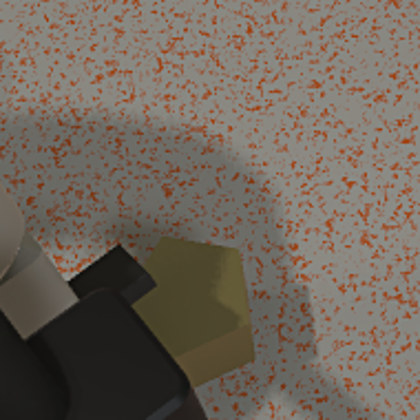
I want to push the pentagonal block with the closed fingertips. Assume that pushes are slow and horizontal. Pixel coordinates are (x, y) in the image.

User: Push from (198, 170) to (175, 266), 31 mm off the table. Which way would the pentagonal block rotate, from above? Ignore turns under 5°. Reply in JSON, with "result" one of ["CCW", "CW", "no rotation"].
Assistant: {"result": "CCW"}

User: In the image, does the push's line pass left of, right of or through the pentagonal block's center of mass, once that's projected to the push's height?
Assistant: Left of it

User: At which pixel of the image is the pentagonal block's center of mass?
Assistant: (195, 313)

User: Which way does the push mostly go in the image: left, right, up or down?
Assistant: down
